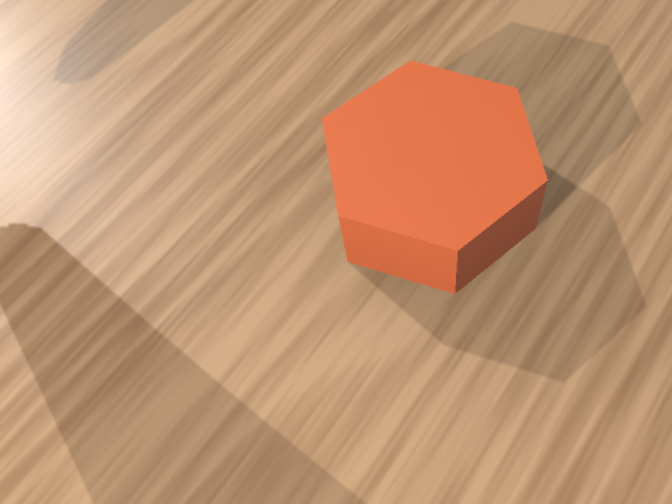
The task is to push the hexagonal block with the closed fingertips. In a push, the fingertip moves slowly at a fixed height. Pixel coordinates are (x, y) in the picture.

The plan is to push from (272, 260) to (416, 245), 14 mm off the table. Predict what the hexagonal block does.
It slides, and turns counterclockwise by about 30° (seen from above).

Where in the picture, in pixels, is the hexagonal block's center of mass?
(432, 175)

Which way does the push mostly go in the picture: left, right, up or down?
right
